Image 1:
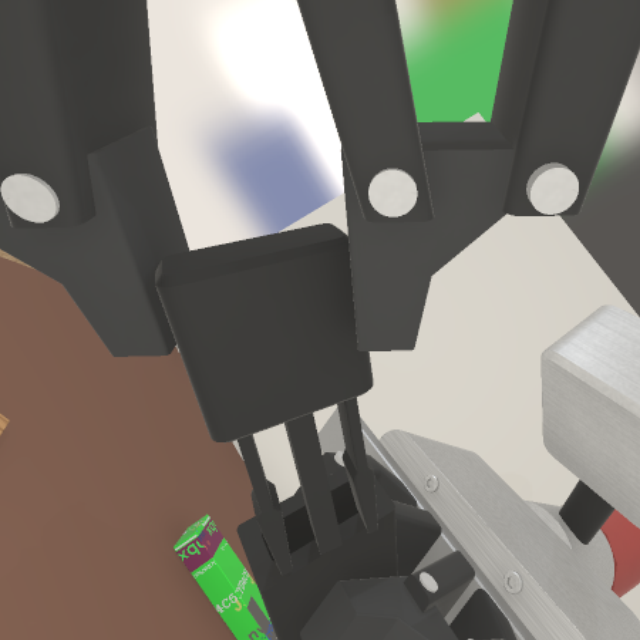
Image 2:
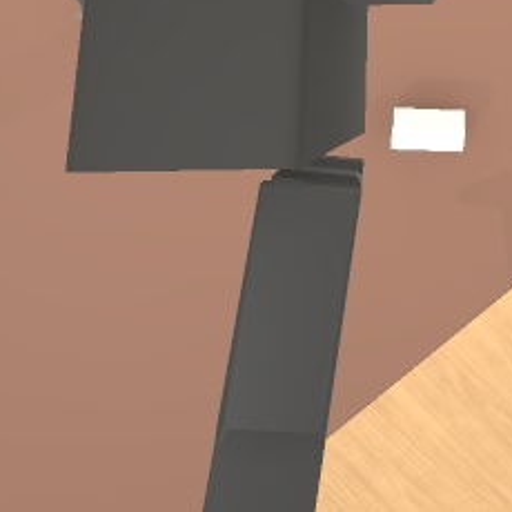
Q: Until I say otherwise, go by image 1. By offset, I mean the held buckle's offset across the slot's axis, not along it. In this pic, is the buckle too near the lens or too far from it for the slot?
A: Too near
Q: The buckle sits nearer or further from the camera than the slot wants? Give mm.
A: Nearer, 5.2 mm.
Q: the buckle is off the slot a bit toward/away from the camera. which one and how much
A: toward, 5.2 mm
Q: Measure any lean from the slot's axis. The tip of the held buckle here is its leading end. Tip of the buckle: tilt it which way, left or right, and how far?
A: 2° to the left
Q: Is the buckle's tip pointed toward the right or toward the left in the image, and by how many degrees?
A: Toward the right, 2°
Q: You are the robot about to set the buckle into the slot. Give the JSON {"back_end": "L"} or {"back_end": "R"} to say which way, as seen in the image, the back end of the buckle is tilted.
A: {"back_end": "L"}
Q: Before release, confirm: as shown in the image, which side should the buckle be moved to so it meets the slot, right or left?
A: Left
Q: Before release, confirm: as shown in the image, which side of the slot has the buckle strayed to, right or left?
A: Right
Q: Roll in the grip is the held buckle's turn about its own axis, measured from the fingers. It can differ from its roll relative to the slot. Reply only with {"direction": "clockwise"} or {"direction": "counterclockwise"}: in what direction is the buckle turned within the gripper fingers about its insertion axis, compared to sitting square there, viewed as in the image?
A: {"direction": "counterclockwise"}
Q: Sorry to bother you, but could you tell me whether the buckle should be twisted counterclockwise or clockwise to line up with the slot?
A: Counterclockwise
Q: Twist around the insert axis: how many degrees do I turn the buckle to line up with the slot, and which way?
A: 8°, counterclockwise
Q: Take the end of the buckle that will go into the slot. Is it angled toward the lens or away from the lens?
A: Toward the lens
